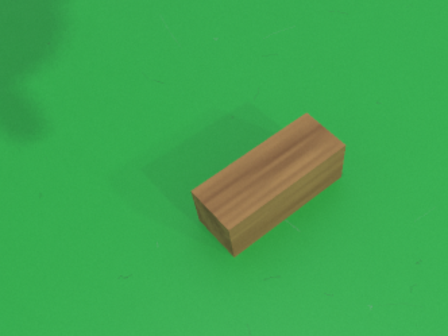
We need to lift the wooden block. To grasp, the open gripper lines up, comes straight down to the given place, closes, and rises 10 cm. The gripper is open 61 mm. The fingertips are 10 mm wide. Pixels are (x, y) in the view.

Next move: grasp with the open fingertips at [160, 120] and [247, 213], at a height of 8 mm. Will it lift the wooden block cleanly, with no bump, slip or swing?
No.
